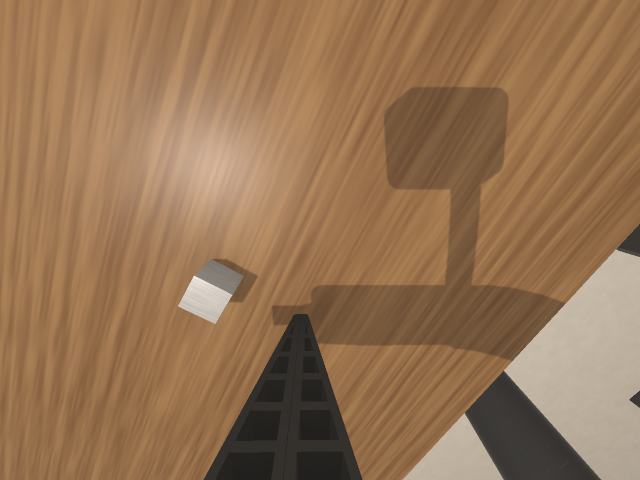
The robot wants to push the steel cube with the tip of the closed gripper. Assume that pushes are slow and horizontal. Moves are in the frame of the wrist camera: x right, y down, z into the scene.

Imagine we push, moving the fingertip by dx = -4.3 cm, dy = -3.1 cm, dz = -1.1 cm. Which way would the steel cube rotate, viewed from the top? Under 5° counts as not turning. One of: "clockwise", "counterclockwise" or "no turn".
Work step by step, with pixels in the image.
The push goes from (301, 322) to (223, 274).
In the image, it goes mostly left.
The center of mass is at (213, 290).
The push's line passes above the center of mass.
Pushing left, above the center of mass, turns it counterclockwise.
Answer: counterclockwise
